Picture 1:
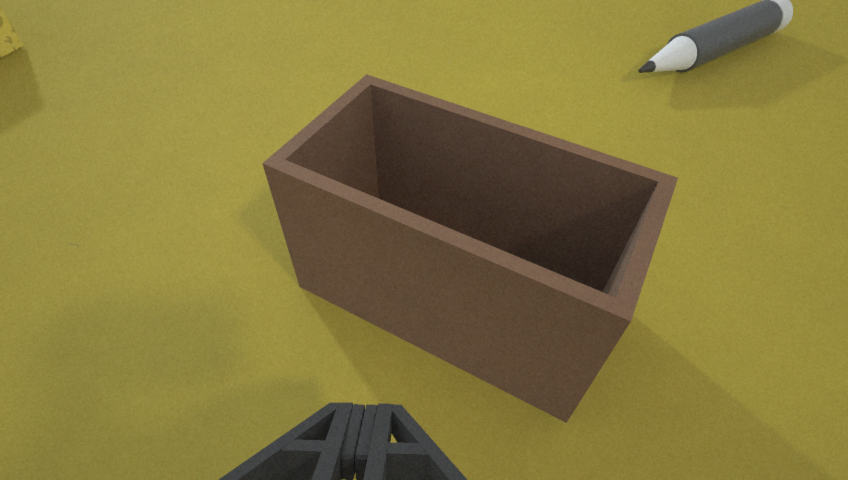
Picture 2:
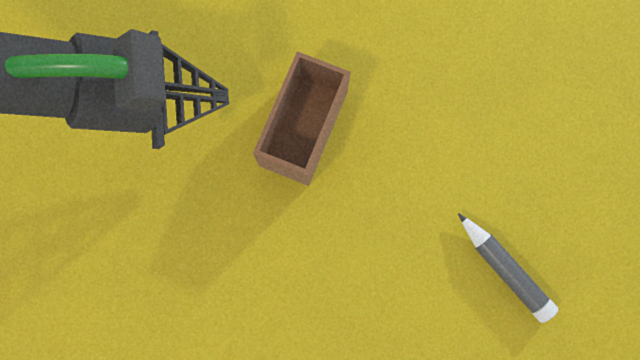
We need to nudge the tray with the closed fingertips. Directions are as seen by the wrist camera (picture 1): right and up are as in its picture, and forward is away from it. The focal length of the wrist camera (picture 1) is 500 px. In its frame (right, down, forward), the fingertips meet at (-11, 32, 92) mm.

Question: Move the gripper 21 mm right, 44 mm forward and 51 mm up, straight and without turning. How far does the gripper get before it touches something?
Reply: About 36 mm

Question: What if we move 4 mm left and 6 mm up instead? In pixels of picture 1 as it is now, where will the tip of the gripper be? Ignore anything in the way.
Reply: (343, 382)

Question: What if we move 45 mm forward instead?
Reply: (384, 356)

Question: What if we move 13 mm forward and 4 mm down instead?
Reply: (372, 410)
